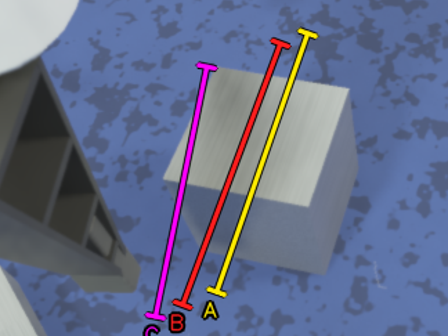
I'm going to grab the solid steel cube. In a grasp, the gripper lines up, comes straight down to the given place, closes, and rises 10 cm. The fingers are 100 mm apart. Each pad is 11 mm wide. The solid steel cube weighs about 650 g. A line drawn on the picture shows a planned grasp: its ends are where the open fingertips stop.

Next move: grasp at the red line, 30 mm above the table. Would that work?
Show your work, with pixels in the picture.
Open fingertips: (182, 304) and (280, 43)
Way in: clear.
The fingers overlap it by 14 mm from their tips.
Width at the pads: 43 mm
Once gripped, the pads press on it head-on.
Weight: about 650 g
Center of mass: (271, 173), 9 mm horizontally from the middle of where it's gripped
The pads can hold that.
Answer: Yes.
